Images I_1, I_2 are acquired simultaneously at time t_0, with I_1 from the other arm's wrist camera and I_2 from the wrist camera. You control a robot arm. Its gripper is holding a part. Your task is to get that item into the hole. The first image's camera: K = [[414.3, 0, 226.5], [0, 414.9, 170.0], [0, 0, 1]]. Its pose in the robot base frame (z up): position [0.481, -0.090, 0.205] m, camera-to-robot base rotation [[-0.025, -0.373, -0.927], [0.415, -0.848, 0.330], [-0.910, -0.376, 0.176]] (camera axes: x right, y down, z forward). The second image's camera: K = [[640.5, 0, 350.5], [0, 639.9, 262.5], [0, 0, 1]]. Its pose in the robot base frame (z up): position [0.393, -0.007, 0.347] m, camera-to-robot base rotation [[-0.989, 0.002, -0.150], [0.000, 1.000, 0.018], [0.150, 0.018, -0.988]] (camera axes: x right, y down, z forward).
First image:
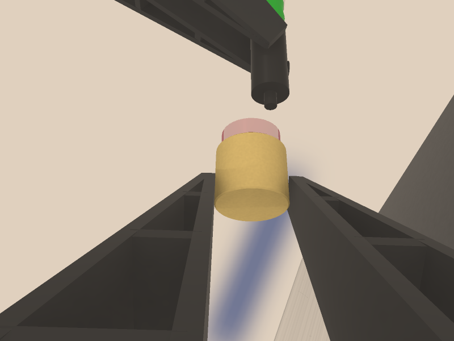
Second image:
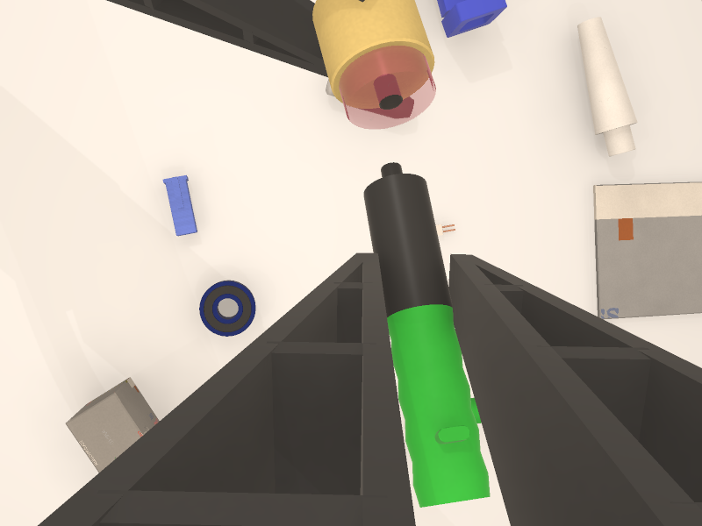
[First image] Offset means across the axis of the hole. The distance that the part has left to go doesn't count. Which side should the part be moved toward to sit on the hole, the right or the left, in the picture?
left
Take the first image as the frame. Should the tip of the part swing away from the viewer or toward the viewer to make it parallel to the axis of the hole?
Toward
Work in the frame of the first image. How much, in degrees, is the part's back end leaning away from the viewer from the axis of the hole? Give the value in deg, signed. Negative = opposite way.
-5
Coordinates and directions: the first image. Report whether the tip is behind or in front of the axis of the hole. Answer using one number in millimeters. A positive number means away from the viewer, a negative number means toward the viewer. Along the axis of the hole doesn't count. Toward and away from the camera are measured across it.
-1.1
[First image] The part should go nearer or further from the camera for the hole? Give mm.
Further, 1.1 mm.
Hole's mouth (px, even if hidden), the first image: (250, 136)
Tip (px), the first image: (270, 106)
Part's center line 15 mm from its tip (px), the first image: (269, 69)
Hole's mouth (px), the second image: (391, 102)
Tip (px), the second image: (390, 167)
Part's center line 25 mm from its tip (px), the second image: (413, 286)
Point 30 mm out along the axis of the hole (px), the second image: (433, 241)
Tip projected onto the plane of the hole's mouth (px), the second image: (377, 122)
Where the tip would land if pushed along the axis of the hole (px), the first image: (271, 133)
